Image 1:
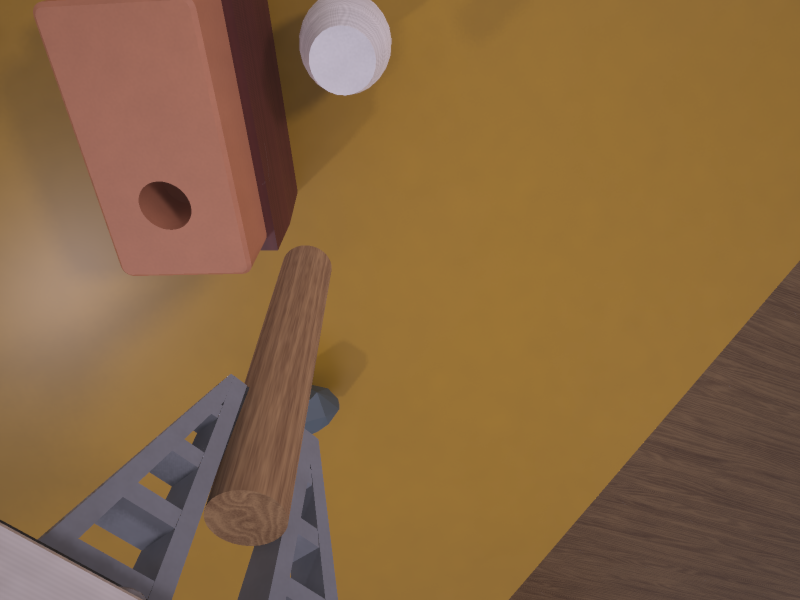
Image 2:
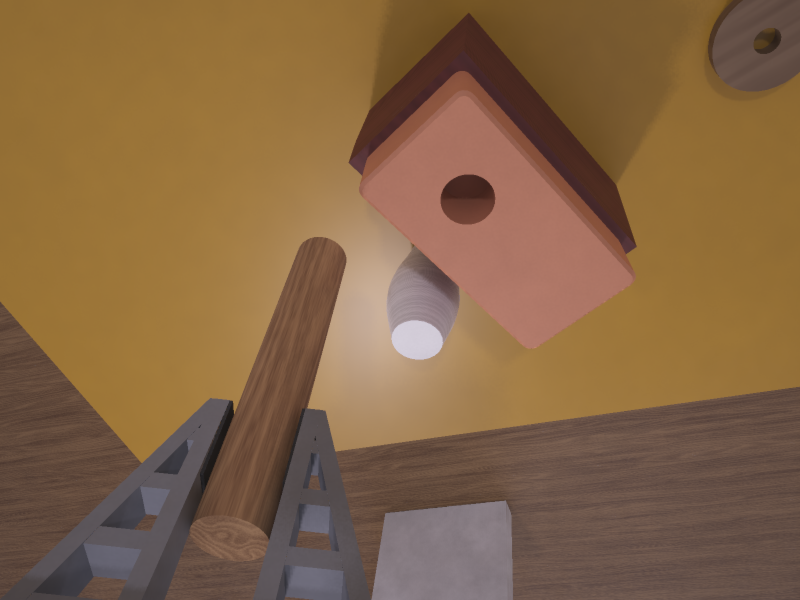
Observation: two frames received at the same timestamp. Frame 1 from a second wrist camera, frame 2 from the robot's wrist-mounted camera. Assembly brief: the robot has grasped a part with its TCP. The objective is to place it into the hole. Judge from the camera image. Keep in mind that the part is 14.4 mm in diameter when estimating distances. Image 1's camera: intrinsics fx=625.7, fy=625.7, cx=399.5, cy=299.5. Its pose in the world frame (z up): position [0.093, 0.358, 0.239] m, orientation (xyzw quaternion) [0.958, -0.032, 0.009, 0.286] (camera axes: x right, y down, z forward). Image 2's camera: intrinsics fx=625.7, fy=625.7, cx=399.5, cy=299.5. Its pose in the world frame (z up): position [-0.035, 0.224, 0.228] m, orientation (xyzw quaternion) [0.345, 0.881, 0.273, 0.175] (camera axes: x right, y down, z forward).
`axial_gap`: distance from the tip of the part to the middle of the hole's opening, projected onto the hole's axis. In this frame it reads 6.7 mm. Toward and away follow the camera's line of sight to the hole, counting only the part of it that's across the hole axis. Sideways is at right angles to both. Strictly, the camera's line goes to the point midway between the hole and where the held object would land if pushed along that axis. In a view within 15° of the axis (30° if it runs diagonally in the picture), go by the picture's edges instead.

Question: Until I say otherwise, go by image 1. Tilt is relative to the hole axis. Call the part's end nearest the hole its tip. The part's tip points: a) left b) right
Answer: a
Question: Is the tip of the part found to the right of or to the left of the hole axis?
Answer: right
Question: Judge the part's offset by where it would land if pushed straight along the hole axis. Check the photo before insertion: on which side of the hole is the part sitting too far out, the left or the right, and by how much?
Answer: The right, 43.5 mm
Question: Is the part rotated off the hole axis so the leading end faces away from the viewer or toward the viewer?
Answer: away
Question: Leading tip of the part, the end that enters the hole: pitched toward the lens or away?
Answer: Away
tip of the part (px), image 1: (307, 267)
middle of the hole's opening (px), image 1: (165, 206)
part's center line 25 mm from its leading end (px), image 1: (296, 313)
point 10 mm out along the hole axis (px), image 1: (151, 221)
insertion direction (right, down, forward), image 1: [0.06, -0.55, 0.83]
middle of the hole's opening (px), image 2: (467, 200)
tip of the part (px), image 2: (322, 257)
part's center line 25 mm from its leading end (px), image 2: (304, 311)
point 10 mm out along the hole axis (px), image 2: (469, 215)
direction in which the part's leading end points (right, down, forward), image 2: [0.08, -0.61, 0.79]
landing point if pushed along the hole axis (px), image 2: (325, 246)
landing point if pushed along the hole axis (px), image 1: (311, 256)
